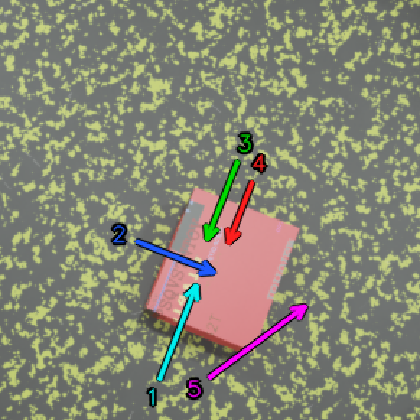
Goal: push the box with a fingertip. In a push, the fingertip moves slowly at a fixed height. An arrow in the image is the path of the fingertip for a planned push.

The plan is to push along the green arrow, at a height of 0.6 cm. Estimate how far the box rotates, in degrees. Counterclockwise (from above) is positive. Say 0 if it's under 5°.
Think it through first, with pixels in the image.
The push goes from [237, 161] to [207, 238].
In the image, it goes mostly down.
The center of mass is at [219, 271].
The push's line passes left of the center of mass.
Pushing down, left of the center of mass, turns it counterclockwise.
Answer: 6
